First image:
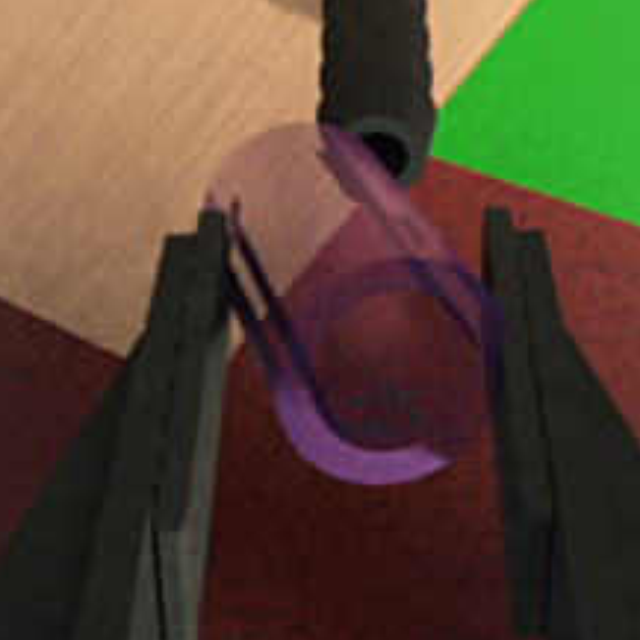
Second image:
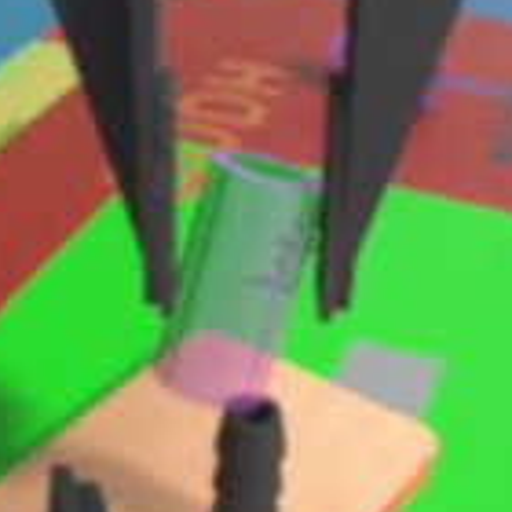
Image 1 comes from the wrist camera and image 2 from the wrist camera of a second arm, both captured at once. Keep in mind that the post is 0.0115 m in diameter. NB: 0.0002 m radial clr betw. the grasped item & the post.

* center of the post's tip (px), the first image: (377, 158)
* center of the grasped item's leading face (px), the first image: (297, 212)
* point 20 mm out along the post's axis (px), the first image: (380, 295)
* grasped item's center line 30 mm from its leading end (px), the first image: (385, 354)
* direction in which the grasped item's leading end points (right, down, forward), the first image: [-0.32, -0.23, 0.92]
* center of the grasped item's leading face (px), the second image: (206, 384)
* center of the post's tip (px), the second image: (252, 411)
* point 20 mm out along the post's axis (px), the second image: (260, 299)
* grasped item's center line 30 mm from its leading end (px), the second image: (264, 189)
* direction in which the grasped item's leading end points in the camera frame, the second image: [-0.20, 0.90, 0.39]
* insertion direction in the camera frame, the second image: [0.08, 0.81, 0.58]
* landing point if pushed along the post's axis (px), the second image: (205, 416)
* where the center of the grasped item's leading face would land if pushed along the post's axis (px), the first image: (299, 173)

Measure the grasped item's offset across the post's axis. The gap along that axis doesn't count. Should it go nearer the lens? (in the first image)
Yes

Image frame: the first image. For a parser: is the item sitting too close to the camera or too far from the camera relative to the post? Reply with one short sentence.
It is too far from the camera.

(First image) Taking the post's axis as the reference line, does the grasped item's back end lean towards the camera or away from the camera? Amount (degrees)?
towards, 15°

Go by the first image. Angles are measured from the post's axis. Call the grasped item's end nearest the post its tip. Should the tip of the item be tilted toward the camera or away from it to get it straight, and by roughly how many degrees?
Toward the camera, 15°

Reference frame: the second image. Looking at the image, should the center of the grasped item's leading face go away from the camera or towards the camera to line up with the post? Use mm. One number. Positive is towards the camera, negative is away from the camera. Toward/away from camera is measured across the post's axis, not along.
-1.8

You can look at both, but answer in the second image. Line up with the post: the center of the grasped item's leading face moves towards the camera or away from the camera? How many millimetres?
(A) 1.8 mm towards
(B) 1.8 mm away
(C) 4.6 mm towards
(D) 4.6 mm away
B
